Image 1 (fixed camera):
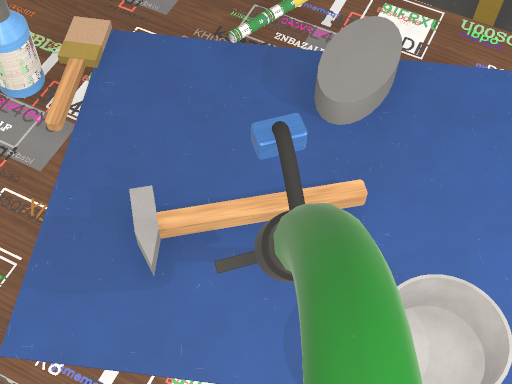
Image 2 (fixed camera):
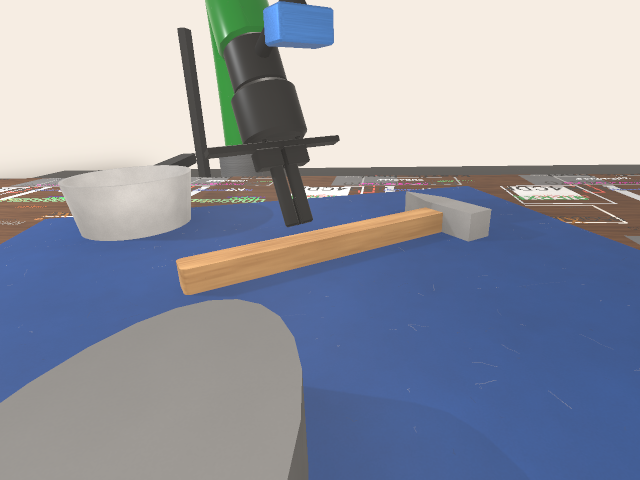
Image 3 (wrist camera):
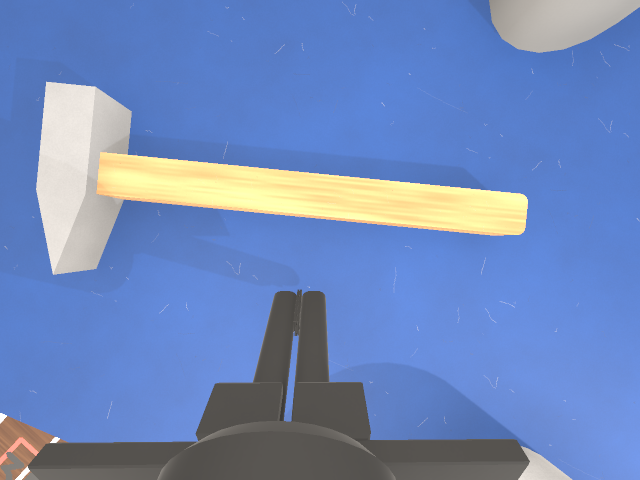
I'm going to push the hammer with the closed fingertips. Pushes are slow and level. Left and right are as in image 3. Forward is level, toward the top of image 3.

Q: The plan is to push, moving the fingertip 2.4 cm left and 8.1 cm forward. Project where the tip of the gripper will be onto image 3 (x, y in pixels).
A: (256, 150)

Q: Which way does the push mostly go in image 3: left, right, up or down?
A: up

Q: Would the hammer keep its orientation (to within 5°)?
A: No

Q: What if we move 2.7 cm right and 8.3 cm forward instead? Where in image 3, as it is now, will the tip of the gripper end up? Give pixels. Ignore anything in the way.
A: (348, 146)

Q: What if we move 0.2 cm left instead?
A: (295, 296)
